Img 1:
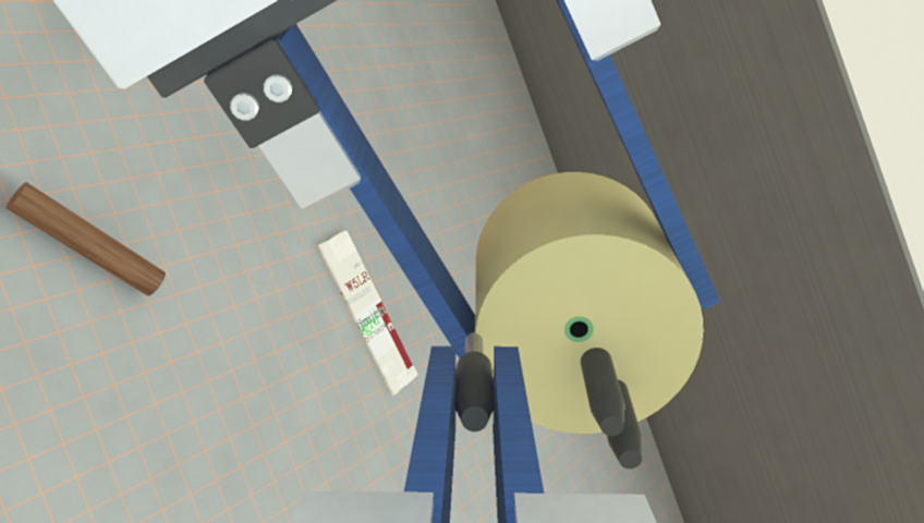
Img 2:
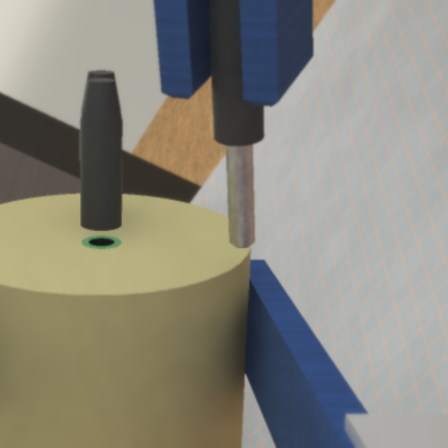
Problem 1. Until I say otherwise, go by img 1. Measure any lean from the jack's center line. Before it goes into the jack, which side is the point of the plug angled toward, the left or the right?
It's angled toward the left.
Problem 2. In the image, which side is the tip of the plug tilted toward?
Left
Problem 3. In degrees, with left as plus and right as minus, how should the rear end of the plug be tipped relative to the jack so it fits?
+2°
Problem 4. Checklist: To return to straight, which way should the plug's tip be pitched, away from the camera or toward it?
The tip should be pitched 11° toward the camera.
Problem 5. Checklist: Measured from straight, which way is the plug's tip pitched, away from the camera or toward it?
The tip is pitched 11° away from the camera.
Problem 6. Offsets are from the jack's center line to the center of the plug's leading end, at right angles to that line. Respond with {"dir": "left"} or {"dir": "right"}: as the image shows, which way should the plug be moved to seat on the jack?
{"dir": "right"}
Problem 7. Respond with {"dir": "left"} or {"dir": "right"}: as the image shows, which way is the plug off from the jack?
{"dir": "left"}
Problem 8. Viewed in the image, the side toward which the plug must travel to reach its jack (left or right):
Right
